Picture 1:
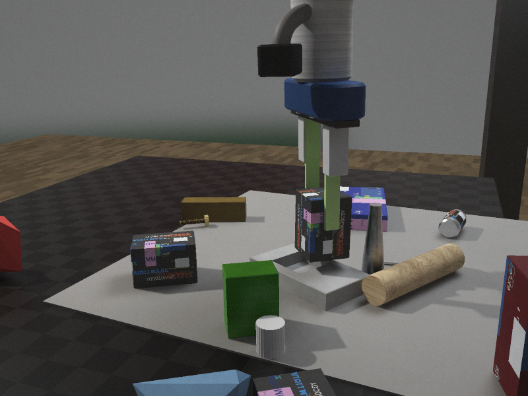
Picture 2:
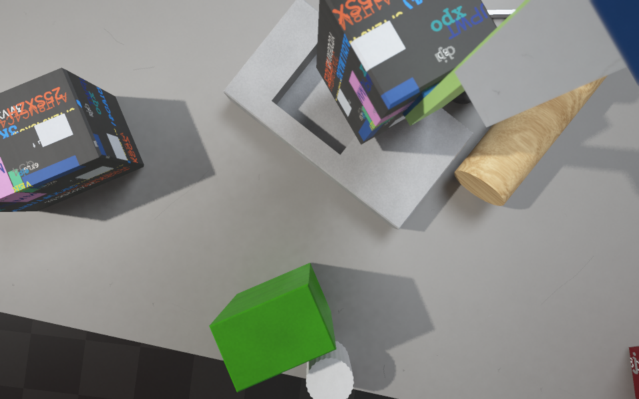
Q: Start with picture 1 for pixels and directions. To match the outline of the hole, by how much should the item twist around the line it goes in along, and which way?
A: Anticlockwise, 22°.
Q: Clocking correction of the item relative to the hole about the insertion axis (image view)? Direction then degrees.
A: CCW 22 deg
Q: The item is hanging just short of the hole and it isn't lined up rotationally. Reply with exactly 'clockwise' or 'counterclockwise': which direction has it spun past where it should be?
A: clockwise
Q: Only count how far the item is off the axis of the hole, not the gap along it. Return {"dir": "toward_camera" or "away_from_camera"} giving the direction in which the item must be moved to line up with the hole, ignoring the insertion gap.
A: {"dir": "away_from_camera"}
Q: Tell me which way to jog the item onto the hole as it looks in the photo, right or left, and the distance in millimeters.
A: Left, 18.8 millimeters
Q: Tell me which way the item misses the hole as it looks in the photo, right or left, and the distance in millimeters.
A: Right, 18.8 millimeters
